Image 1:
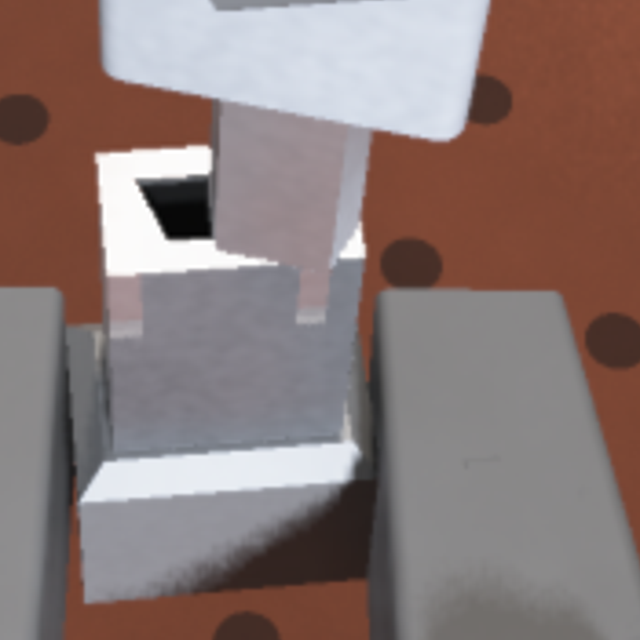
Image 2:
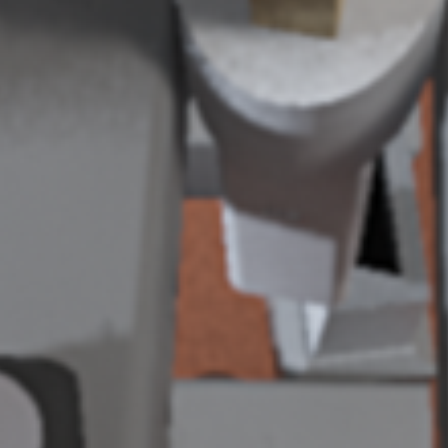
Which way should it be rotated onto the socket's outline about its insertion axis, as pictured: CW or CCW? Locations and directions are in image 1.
CCW
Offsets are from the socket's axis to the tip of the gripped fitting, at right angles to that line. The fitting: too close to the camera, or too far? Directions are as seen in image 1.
Too close
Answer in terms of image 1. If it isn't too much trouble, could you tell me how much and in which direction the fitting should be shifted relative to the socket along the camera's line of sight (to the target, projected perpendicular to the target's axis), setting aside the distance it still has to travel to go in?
3.1 mm away from the camera
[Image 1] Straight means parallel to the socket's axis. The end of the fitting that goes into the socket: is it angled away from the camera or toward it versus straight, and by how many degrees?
Away from the camera, 2.9°
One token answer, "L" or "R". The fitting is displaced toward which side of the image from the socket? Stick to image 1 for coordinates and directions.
R
